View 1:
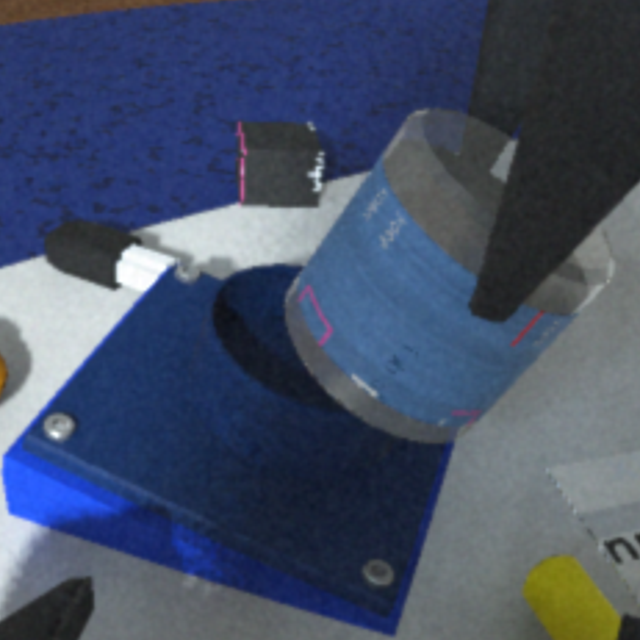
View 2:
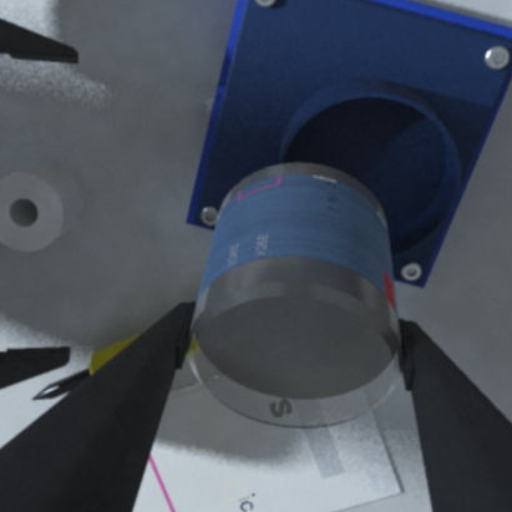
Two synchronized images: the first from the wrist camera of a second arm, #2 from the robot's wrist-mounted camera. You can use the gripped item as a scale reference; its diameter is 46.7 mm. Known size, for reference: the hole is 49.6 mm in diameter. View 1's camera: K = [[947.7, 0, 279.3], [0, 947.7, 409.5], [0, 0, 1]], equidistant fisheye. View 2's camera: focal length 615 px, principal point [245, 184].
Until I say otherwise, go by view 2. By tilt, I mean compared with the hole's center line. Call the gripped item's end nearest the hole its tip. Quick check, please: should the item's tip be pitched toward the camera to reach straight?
No
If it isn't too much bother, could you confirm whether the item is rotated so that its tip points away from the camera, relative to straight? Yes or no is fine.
No
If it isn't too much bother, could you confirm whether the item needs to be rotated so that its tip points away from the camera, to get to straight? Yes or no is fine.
Yes
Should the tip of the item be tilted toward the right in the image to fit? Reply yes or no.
no
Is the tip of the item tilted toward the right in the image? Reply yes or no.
yes
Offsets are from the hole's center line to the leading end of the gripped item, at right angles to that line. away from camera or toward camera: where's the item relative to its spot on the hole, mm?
away from camera, 8.8 mm
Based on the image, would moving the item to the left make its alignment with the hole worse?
Yes
